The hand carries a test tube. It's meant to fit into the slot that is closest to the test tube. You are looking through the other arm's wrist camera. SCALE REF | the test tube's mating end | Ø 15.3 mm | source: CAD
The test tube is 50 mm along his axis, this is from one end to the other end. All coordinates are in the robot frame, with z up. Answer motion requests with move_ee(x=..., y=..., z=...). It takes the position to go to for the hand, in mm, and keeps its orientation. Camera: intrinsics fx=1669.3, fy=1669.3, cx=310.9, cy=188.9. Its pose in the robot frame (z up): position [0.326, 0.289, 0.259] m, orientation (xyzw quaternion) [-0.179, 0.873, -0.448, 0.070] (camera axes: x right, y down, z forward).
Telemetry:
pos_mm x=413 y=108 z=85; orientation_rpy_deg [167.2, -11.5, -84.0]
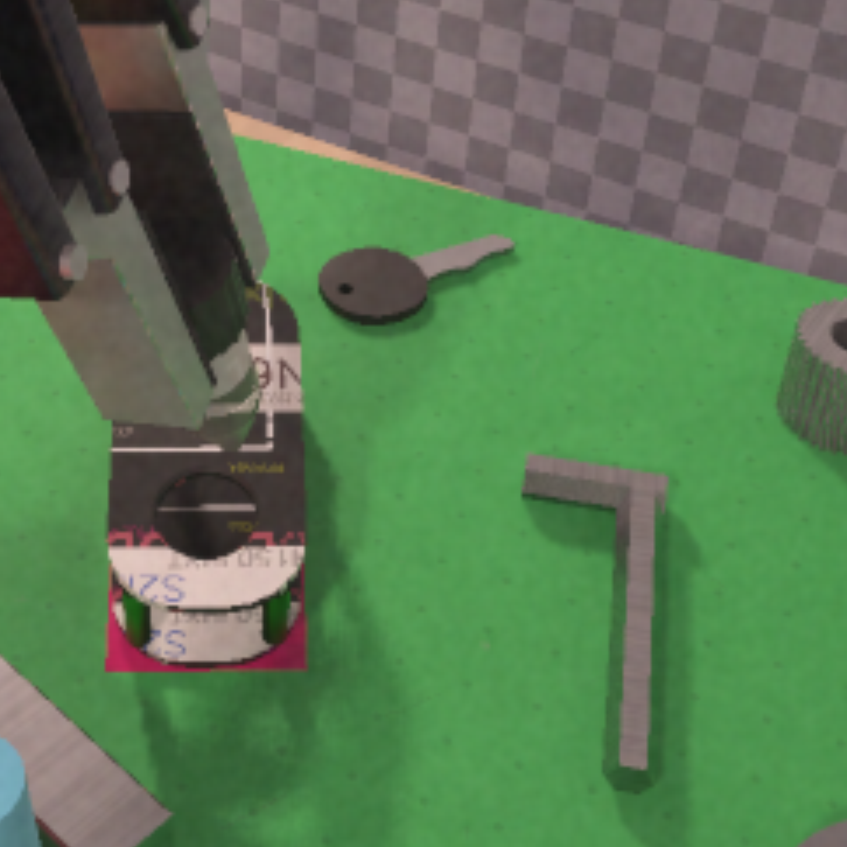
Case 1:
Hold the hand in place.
move_ee(x=413, y=108, z=85)
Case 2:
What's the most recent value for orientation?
[167.2, -11.5, -84.0]
